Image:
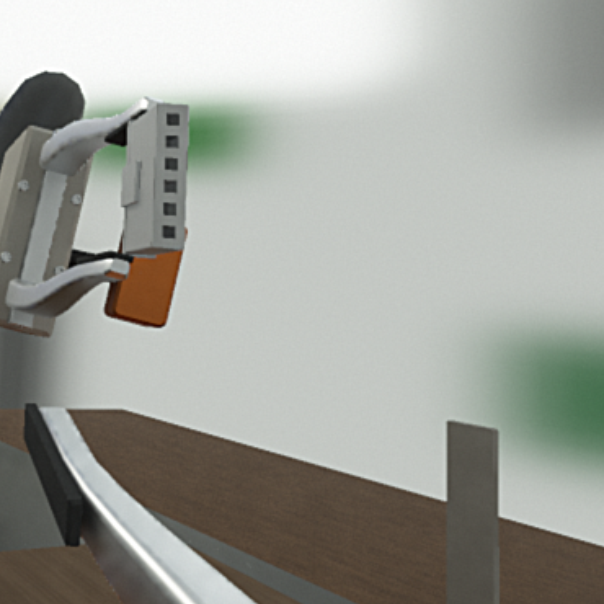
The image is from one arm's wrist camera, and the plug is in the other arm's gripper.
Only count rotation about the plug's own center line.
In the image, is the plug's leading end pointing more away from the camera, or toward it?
toward
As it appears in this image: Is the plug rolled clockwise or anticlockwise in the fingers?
anticlockwise
